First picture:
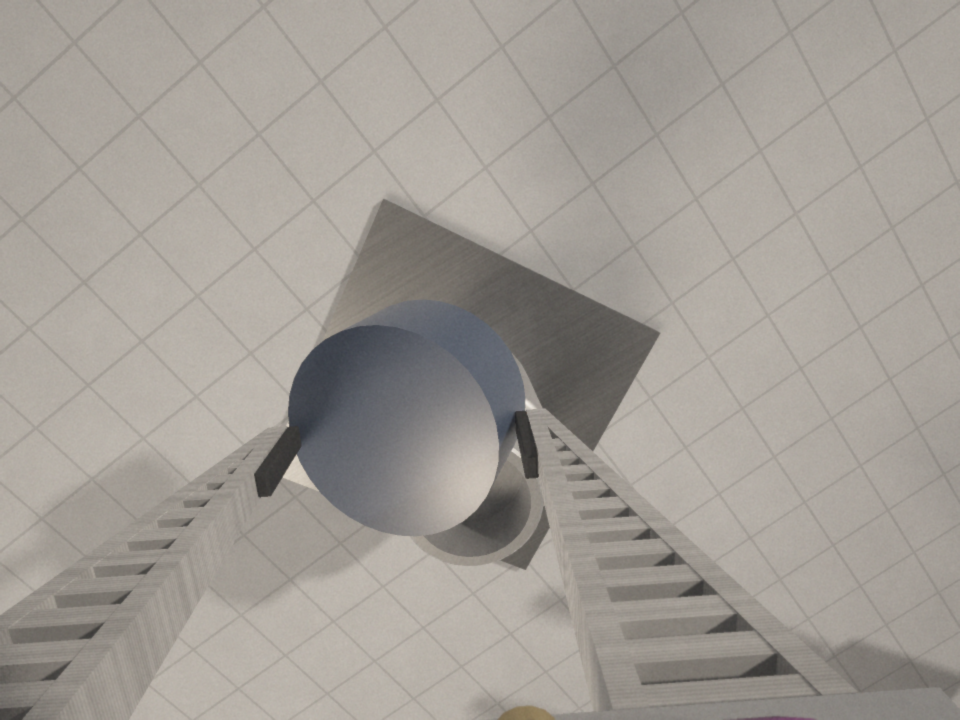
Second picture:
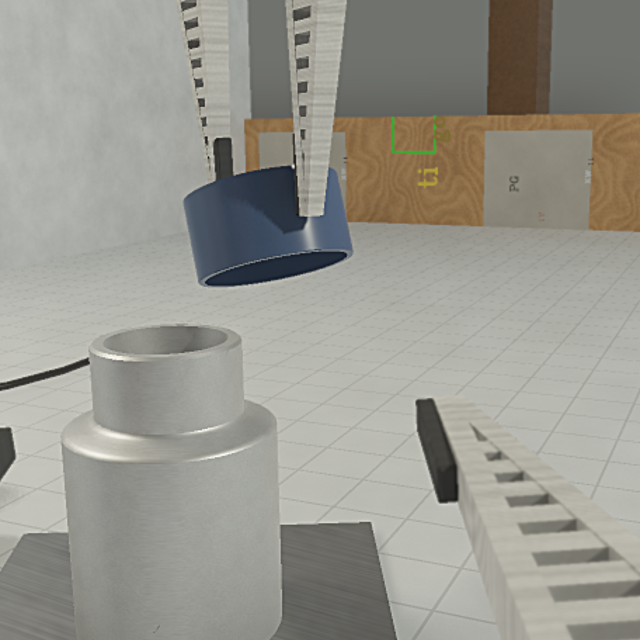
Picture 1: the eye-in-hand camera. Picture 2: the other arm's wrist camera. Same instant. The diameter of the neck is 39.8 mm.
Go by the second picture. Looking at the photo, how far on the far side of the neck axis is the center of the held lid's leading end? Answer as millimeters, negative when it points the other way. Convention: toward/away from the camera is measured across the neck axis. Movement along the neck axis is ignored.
23.5
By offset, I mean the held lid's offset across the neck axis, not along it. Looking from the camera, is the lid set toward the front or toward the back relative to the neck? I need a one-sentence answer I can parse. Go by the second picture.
It is set toward the back.
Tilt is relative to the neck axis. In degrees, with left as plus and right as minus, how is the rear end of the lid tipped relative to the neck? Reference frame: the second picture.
+8.7°
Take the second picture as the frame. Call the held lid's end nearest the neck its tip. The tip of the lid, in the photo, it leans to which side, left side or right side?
right
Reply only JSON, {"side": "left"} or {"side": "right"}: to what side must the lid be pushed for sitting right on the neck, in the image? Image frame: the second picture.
{"side": "left"}
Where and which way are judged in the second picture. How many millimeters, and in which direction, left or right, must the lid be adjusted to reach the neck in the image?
30.9 mm, left
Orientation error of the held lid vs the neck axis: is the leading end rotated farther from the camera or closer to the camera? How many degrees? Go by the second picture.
closer, 18.4°
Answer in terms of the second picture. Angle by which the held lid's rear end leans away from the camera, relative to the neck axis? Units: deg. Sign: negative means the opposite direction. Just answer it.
18.4
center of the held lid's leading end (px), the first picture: (430, 394)
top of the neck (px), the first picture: (472, 505)
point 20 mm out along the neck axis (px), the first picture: (476, 547)
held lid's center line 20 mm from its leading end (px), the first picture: (396, 428)
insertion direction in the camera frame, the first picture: [-0.07, -0.28, 0.96]
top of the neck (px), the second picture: (166, 339)
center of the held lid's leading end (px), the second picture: (276, 269)
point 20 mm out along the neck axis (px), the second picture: (162, 263)
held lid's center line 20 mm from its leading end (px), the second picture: (263, 202)
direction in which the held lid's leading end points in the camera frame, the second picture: [0.20, 0.98, -0.09]
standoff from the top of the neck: 13.8 mm
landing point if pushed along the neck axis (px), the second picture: (277, 316)
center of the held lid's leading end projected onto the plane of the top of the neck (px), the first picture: (431, 376)
